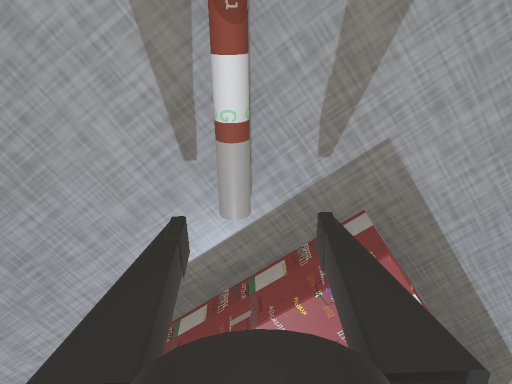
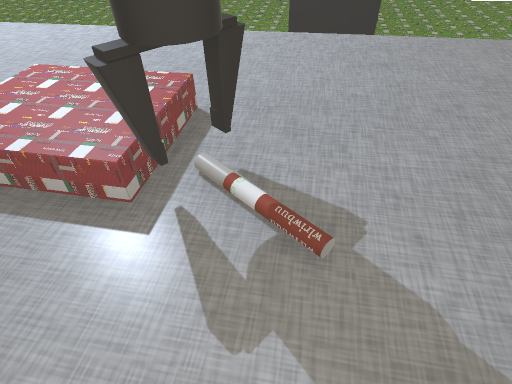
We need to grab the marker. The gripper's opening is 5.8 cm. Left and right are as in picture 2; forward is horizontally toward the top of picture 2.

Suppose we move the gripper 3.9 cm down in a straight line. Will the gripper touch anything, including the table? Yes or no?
Yes
